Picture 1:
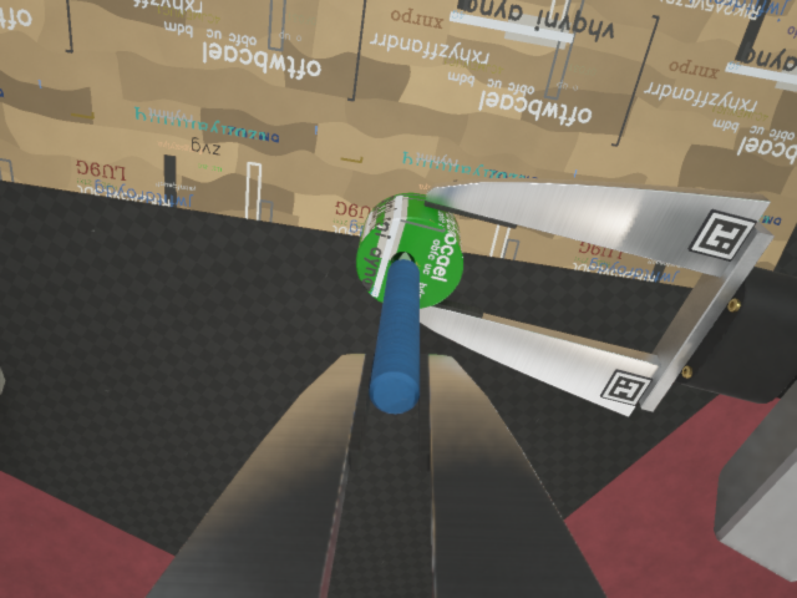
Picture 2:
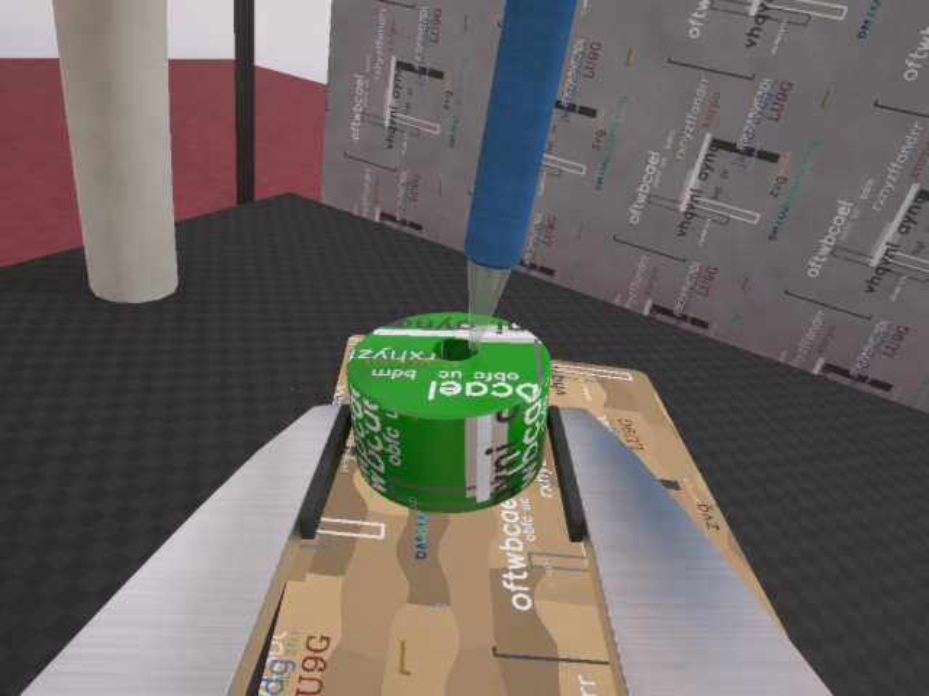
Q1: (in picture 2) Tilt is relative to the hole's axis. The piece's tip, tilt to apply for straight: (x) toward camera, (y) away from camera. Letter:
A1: y
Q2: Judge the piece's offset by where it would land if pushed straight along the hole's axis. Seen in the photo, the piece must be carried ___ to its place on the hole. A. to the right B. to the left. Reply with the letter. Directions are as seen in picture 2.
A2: B
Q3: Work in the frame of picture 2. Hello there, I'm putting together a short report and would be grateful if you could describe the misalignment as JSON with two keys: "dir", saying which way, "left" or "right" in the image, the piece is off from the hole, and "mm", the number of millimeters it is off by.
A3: {"dir": "right", "mm": 3.7}
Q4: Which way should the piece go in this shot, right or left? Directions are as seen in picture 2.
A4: It should go left.
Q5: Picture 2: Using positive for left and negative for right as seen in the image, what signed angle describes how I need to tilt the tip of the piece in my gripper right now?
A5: -10°
